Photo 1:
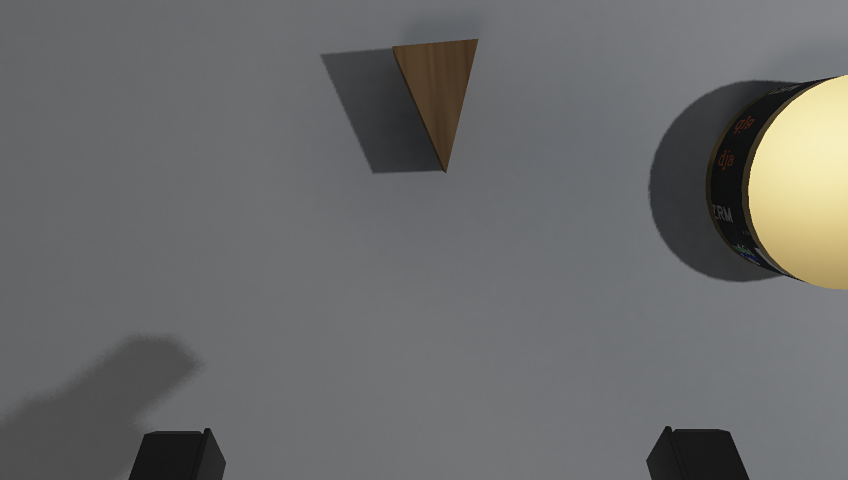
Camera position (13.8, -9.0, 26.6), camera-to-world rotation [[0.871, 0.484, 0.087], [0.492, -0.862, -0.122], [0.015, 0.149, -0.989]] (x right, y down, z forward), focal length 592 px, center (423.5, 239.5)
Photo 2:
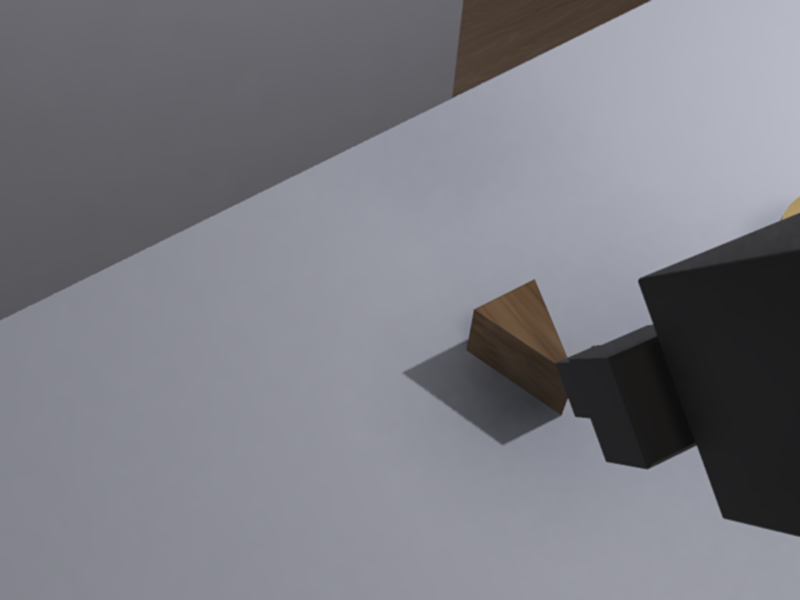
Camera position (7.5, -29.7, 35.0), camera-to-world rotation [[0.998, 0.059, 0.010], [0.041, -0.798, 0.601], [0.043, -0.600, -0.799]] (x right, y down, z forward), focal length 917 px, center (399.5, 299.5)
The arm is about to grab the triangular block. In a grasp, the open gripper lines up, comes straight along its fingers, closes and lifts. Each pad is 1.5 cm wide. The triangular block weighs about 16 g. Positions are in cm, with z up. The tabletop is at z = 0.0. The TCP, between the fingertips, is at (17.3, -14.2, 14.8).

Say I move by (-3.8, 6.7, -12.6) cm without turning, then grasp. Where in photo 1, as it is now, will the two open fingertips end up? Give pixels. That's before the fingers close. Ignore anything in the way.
(310, 113) and (540, 114)

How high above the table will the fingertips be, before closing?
2.2 cm

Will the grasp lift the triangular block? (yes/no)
yes

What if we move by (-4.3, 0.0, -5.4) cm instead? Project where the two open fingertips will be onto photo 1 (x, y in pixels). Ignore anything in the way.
(148, 289) and (461, 289)

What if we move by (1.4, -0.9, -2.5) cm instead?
(286, 450) and (644, 449)

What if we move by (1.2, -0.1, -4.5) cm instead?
(306, 393) and (626, 392)

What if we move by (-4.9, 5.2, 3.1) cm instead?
(3, 98) and (651, 101)

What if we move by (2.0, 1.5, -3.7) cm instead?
(353, 366) and (690, 365)
